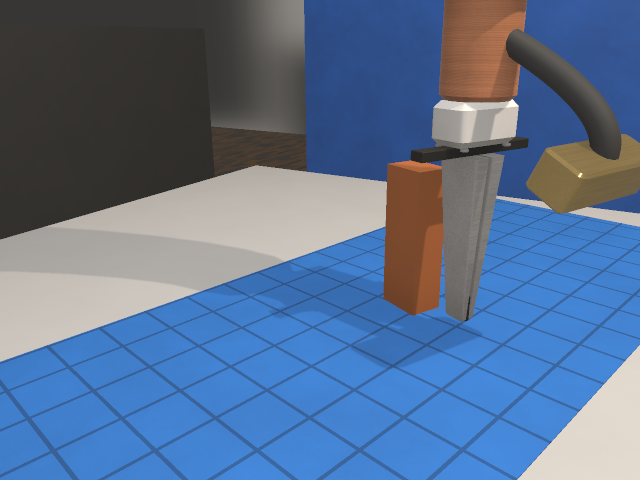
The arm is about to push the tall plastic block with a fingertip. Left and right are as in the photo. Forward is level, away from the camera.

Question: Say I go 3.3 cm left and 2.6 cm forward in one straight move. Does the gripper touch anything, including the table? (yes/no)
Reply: yes
